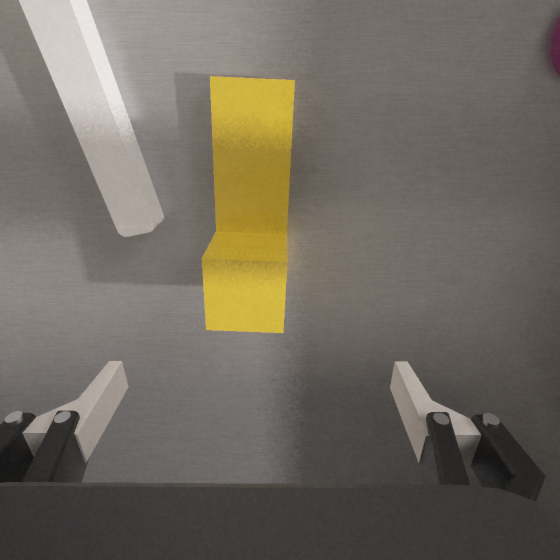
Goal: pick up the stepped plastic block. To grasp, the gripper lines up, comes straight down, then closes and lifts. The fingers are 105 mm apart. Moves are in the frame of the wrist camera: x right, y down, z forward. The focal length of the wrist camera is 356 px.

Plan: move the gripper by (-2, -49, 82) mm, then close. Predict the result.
It's held firmly, and lifts cleanly.
